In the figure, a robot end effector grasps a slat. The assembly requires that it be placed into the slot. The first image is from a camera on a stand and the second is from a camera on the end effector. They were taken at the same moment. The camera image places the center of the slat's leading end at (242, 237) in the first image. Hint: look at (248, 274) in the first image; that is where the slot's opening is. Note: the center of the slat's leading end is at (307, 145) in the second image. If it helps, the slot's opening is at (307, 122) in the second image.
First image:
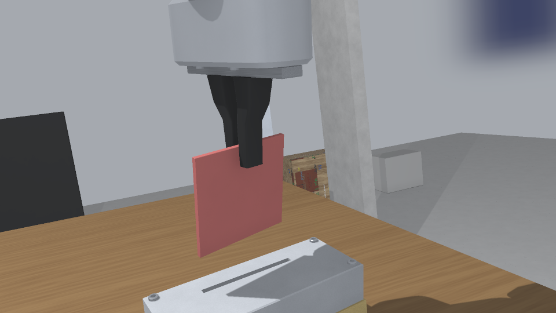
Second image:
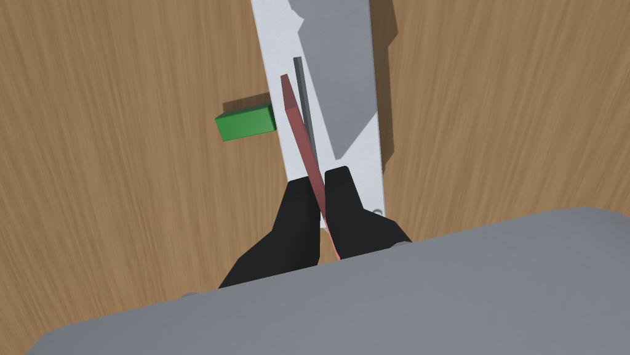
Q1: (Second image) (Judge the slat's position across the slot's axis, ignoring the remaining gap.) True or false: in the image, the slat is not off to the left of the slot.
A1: True

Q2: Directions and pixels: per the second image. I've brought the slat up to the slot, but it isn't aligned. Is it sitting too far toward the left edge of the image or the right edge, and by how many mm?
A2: The right edge, 1.2 mm

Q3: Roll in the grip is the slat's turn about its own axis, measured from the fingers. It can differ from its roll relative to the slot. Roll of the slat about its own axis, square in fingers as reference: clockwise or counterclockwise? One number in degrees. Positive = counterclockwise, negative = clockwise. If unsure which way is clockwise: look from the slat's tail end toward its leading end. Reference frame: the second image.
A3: 0

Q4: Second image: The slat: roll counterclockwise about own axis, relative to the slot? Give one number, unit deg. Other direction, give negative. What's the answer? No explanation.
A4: 9

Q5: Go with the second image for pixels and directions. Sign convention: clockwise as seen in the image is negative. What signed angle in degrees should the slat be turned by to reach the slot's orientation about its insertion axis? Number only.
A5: -9

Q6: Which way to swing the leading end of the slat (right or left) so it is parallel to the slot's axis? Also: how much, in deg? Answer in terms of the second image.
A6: 7° right

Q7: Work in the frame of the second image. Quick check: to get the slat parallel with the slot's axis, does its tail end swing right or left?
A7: Left

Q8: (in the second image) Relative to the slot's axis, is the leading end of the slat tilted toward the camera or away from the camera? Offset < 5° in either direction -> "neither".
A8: neither

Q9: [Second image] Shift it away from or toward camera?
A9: Toward
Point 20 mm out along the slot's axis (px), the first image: (246, 247)
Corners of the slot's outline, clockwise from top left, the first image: (201, 290), (288, 257), (291, 260), (203, 293)
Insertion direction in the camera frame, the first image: [0.05, 0.96, 0.27]
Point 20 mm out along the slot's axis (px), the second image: (306, 134)
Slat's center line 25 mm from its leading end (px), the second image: (313, 165)
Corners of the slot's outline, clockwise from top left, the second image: (293, 57), (301, 56), (320, 179), (313, 180)
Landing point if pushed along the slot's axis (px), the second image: (309, 127)
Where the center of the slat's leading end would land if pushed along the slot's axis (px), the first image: (245, 275)

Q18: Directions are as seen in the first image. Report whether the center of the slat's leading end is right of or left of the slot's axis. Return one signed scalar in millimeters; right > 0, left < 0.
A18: -2.2

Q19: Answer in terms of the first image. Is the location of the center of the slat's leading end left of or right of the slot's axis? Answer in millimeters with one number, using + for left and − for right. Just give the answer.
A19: 2.2
